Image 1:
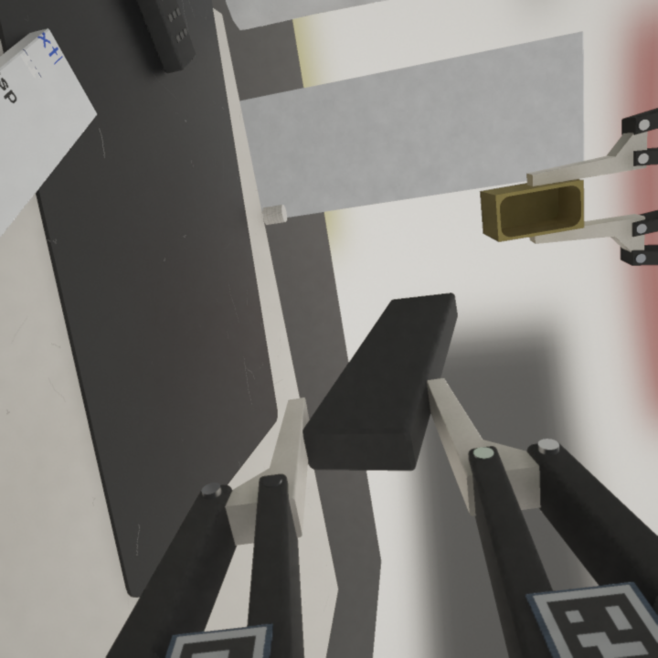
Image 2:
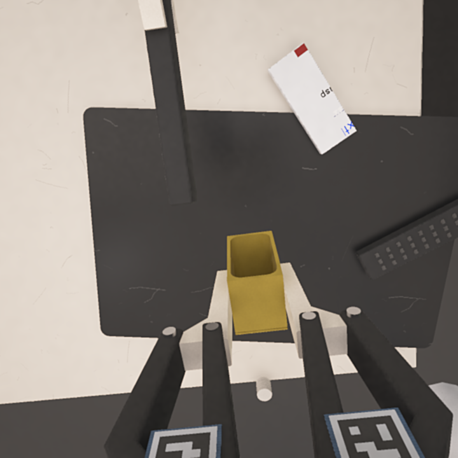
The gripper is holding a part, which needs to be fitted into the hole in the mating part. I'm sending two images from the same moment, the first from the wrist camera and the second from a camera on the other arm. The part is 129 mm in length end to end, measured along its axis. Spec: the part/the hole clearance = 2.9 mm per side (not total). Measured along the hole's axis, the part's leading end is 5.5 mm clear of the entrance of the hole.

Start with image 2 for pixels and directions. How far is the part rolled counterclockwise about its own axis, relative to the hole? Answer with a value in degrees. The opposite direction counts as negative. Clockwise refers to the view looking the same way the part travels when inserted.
+2.4
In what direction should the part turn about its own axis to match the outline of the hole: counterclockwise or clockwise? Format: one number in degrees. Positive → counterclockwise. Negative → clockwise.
-2.4
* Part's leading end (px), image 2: [184, 203]
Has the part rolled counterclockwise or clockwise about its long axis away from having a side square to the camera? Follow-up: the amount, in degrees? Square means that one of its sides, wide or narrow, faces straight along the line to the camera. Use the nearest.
Clockwise, 7.2 deg
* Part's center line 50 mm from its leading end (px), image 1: [405, 346]
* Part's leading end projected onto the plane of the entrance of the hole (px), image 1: [421, 305]
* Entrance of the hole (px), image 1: [540, 211]
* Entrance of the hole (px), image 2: [251, 253]
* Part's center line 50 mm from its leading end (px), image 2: [173, 121]
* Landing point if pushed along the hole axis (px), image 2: [186, 212]
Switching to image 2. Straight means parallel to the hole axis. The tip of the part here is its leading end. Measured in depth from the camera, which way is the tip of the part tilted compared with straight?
Toward the camera
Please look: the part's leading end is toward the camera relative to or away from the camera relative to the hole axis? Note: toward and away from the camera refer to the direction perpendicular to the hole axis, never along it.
Away
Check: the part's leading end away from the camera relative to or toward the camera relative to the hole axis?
Away
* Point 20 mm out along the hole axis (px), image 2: [246, 213]
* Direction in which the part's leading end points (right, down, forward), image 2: [0.12, 0.99, 0.12]
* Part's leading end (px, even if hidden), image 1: [423, 308]
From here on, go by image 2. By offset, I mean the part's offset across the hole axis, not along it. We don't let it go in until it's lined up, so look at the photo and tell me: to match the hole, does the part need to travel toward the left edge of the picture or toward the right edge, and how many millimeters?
Toward the right edge, 30.7 mm
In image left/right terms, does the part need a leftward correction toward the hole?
No
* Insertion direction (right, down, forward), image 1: [0.00, -0.33, 0.95]
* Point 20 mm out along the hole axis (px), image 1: [557, 216]
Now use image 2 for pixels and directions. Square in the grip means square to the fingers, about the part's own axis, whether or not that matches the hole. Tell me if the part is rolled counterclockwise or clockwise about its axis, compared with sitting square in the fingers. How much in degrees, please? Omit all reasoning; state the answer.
Counterclockwise, 3.3 deg
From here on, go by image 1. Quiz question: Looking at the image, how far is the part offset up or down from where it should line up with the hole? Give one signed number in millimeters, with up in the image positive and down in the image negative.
-47.5 mm
